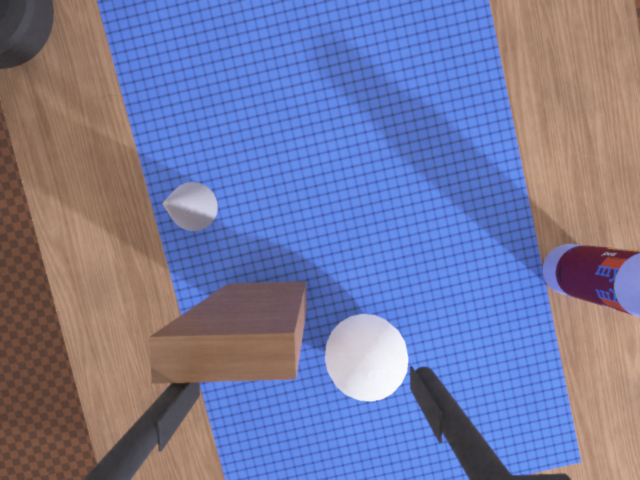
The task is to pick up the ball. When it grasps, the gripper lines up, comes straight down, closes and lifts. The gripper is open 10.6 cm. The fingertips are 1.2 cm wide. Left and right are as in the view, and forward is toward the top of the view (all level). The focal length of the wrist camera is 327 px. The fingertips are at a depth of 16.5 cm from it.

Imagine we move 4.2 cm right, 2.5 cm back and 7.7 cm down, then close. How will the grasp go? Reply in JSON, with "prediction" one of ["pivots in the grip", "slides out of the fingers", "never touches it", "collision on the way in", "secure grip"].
{"prediction": "secure grip"}

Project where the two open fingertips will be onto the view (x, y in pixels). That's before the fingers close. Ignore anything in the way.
[294, 364] and [437, 360]
